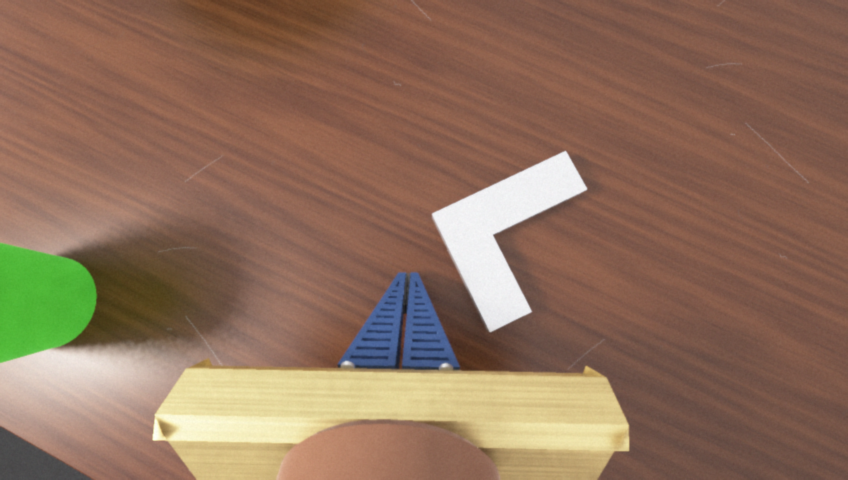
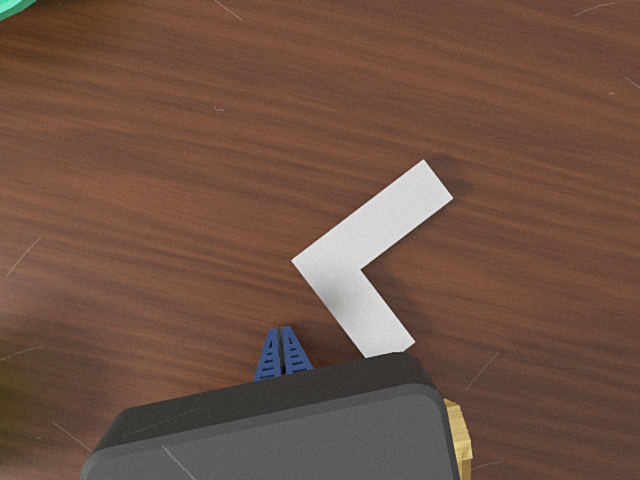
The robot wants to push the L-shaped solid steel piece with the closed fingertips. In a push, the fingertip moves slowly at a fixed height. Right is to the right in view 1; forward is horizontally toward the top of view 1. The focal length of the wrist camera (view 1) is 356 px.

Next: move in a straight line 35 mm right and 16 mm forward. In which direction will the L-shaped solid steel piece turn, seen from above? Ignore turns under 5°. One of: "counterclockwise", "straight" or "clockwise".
straight

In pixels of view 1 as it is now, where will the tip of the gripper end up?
(474, 246)

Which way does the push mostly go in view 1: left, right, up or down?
right

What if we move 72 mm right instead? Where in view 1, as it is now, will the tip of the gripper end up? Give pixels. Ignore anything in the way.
(545, 277)
